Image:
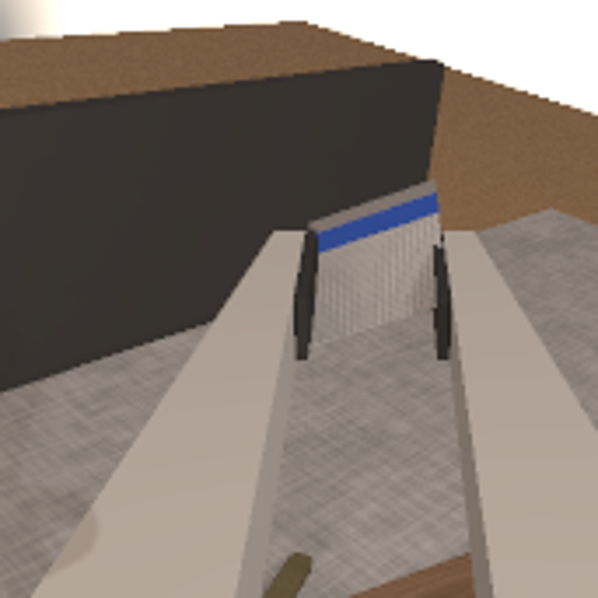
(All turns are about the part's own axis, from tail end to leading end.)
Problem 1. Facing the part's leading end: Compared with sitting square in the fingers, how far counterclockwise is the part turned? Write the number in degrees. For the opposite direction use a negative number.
-23

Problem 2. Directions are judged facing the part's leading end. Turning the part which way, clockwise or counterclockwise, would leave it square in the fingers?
counterclockwise

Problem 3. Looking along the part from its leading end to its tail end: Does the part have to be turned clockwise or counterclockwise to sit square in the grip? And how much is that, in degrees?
counterclockwise, 23 degrees
